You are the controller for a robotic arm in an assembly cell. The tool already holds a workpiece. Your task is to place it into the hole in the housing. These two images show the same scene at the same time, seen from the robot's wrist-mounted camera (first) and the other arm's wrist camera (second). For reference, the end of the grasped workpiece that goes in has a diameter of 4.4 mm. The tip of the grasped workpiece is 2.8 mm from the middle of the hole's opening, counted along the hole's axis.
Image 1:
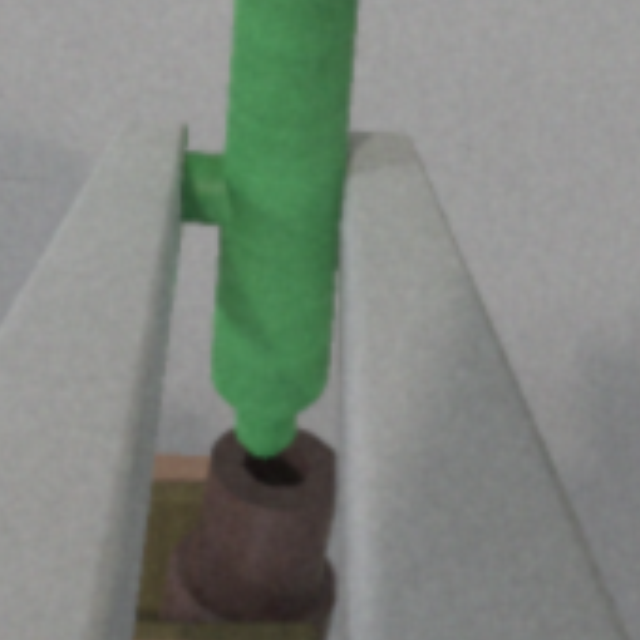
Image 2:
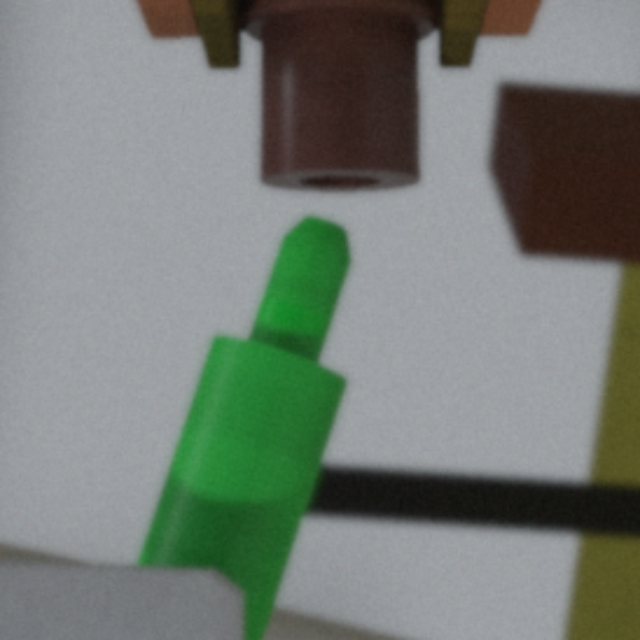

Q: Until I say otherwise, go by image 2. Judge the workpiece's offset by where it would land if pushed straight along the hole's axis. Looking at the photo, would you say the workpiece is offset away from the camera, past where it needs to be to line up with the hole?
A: No

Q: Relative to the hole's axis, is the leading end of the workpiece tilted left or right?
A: Right

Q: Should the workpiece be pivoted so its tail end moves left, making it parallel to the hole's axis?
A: No

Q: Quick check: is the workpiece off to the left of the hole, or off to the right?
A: It's off to the left.

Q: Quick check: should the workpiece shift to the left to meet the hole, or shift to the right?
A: It should shift to the right.

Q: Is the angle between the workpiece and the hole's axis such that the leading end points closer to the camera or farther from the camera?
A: Farther

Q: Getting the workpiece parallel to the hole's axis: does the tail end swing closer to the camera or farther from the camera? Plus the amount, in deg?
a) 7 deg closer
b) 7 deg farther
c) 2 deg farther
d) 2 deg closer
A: b
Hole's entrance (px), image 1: (276, 465)
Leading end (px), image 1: (265, 439)
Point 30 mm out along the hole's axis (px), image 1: (350, 108)
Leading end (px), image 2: (325, 224)
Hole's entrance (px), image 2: (340, 181)
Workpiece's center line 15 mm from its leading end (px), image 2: (244, 466)
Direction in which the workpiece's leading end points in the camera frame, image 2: [0.31, -0.91, 0.29]
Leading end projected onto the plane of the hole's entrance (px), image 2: (325, 178)
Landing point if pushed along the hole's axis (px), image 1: (258, 471)
